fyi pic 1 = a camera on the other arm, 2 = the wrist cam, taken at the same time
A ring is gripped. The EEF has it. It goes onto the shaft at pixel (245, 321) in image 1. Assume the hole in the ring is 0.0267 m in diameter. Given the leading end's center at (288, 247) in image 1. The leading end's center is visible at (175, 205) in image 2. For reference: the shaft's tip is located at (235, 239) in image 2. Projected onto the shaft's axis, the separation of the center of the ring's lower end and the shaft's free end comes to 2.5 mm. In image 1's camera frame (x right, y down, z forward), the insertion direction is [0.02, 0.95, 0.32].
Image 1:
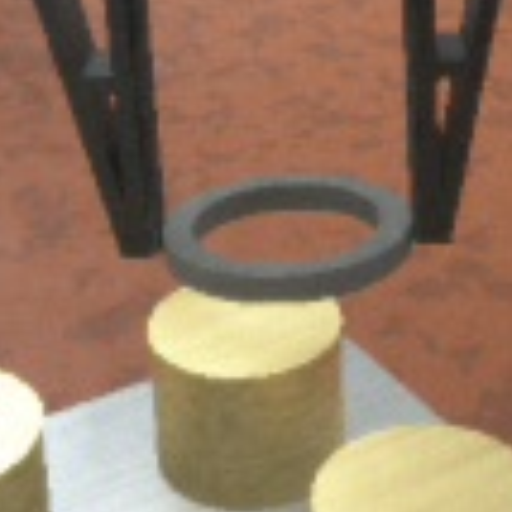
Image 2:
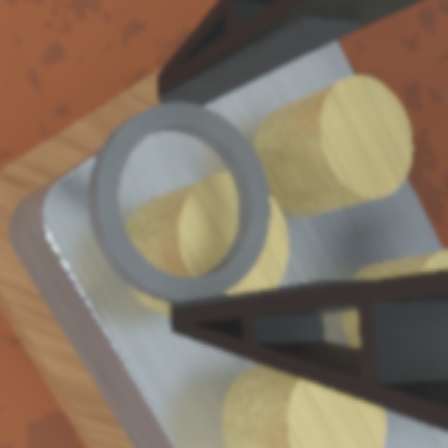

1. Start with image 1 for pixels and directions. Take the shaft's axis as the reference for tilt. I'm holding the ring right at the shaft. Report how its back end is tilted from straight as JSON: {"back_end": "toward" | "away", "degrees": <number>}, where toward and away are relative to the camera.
{"back_end": "away", "degrees": 4}

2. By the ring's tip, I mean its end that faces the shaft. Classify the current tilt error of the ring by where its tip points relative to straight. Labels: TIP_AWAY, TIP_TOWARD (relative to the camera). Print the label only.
TIP_TOWARD

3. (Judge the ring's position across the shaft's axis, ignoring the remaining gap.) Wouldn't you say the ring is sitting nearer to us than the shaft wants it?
No

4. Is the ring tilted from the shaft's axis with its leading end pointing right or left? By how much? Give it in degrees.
1° right
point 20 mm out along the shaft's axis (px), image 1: (238, 185)
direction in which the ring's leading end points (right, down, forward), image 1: [0.05, 0.97, 0.25]
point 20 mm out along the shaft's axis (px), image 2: (310, 220)
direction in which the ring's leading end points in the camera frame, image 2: [-0.37, 0.05, 0.93]
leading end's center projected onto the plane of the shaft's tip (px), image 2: (167, 208)
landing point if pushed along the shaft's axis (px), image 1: (289, 263)
